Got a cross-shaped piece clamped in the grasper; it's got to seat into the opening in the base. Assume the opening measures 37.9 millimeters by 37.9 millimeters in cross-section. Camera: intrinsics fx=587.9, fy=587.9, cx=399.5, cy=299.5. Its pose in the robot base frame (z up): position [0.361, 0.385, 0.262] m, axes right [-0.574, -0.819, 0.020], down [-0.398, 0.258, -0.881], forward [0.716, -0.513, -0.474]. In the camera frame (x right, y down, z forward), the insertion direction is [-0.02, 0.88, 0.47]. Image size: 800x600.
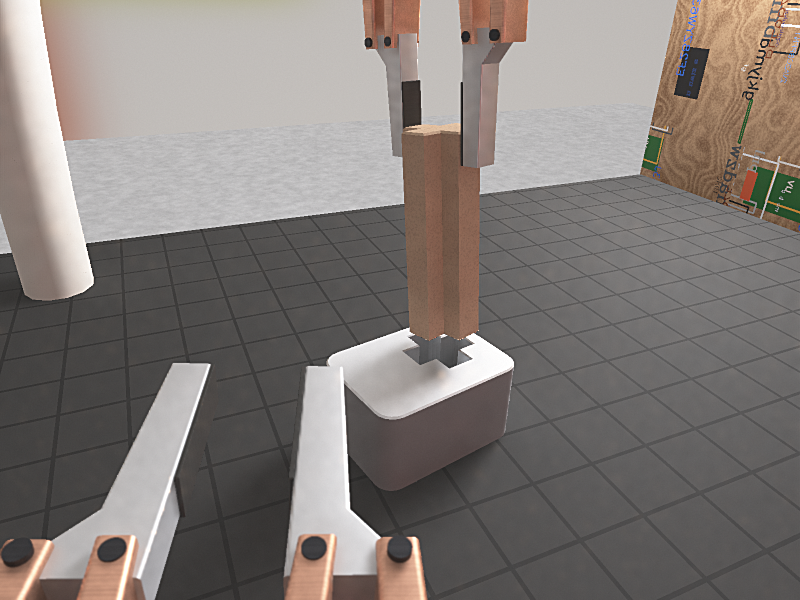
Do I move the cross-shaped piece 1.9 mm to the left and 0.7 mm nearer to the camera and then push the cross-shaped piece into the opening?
No. Swing the cross-shaped piece's back end 4° to the right and 5° nearer to the camera, pivoting on its leading end. Twist it 7° clockwise, as seen from its back end. Then make that move, and slide it straight in.
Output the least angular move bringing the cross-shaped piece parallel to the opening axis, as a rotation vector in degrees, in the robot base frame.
[0, -6, 0]
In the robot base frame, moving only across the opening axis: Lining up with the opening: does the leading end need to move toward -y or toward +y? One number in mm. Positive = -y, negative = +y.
-1.9
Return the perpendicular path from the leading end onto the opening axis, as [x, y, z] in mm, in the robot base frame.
[0.7, 1.9, 0.0]
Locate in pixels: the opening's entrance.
(438, 347)
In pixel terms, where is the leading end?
(443, 326)
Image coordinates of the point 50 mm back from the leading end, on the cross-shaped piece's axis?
(442, 240)
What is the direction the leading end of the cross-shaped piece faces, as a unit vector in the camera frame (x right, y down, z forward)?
[0.04, 0.92, 0.39]
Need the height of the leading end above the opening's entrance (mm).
13.3 mm
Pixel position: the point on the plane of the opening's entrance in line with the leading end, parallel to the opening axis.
(442, 346)
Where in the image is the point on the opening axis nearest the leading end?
(440, 326)
